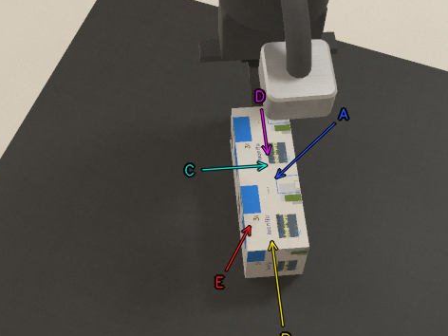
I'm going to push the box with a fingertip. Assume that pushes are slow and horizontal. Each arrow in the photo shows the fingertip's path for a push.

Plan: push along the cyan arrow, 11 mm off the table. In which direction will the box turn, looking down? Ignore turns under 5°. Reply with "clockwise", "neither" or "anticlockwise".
clockwise
